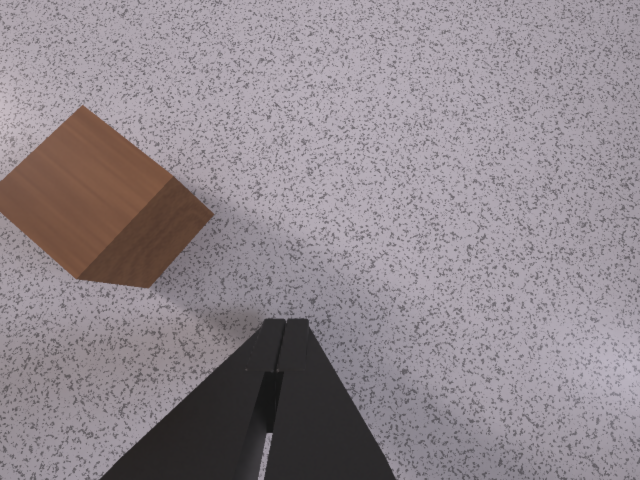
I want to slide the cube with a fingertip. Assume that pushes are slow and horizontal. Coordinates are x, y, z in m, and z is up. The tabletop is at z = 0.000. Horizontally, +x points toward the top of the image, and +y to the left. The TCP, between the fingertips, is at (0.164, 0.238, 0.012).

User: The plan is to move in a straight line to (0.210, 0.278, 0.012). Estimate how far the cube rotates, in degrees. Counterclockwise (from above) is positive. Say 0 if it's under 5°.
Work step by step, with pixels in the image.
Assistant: The push goes from (286, 342) to (179, 210).
In the image, it goes mostly up.
The center of mass is at (119, 207). Projected to the push's height, it's at (130, 213).
The push's line passes right of the center of mass.
Pushing up, right of the center of mass, turns it counterclockwise.
Answer: 13

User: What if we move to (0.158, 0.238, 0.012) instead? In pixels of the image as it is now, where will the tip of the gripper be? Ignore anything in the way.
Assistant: (286, 362)

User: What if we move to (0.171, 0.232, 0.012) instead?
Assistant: (304, 319)
